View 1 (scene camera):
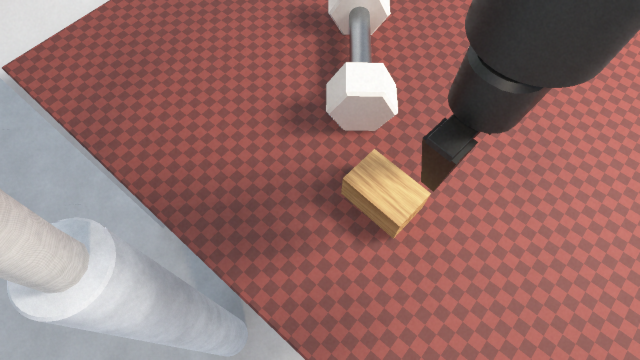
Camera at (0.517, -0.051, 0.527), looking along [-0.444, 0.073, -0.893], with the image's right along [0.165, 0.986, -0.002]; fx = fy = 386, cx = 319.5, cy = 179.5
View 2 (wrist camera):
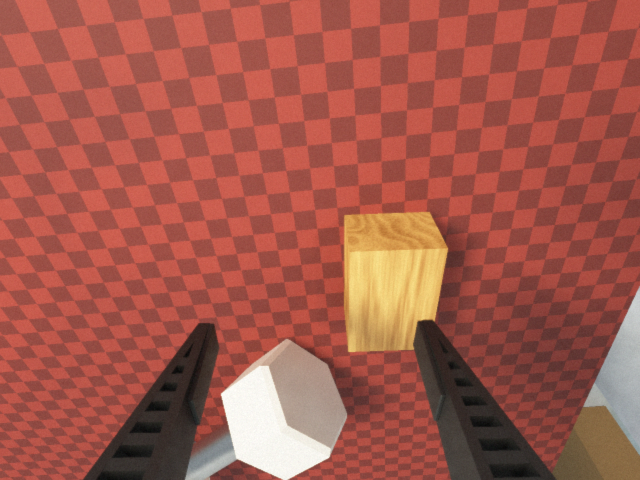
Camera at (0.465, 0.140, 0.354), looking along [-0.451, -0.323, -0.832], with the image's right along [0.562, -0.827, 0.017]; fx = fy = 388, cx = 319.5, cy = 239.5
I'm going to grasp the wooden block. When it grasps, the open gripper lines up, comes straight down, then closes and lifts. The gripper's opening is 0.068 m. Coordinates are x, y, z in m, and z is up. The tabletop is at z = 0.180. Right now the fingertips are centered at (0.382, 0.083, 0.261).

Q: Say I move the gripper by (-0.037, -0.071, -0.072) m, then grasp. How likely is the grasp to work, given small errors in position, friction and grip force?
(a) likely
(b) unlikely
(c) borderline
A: c
